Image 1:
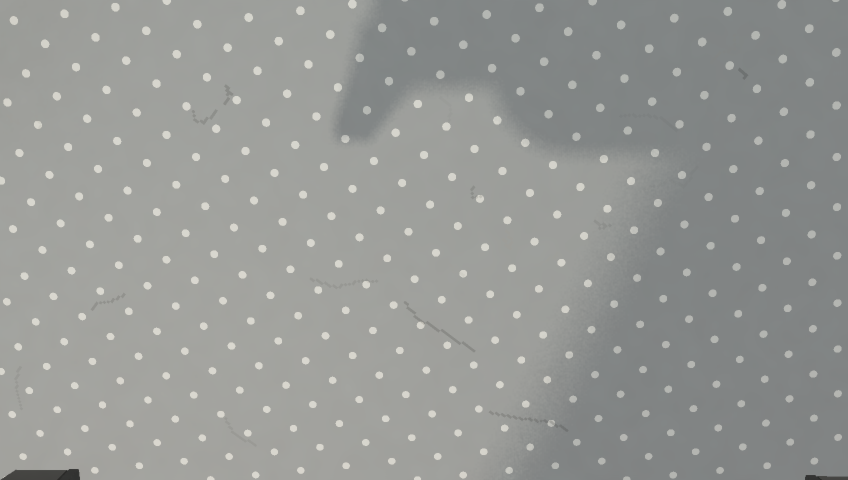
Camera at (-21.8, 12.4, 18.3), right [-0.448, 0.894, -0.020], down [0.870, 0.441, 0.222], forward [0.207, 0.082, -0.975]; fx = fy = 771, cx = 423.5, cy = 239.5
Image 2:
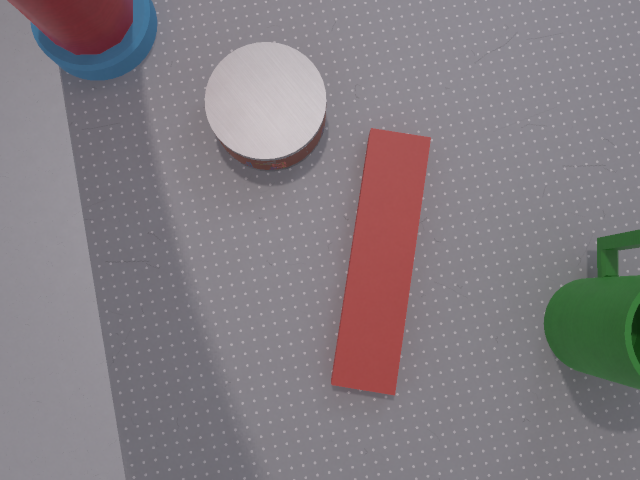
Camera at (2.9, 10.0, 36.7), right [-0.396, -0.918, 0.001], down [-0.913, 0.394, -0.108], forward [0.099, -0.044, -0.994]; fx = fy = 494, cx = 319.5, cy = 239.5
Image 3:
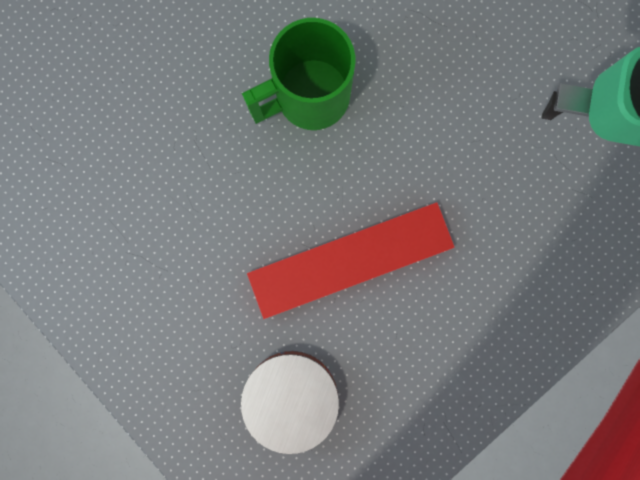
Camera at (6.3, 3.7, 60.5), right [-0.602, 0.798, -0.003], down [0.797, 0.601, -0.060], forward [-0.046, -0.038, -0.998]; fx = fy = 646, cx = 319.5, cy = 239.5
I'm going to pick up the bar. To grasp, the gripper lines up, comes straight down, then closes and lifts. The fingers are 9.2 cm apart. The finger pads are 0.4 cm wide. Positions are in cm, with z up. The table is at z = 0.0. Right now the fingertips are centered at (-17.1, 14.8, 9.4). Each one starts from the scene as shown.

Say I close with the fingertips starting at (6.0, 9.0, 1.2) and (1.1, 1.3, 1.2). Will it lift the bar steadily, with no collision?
Yes.

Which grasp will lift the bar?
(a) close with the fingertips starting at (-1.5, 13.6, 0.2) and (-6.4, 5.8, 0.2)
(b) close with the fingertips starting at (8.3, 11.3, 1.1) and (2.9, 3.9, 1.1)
(a)

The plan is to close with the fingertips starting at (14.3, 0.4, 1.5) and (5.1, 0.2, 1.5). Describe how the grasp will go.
It slips out as the fingers close.

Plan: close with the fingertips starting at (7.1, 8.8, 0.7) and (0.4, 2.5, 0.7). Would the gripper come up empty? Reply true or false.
false
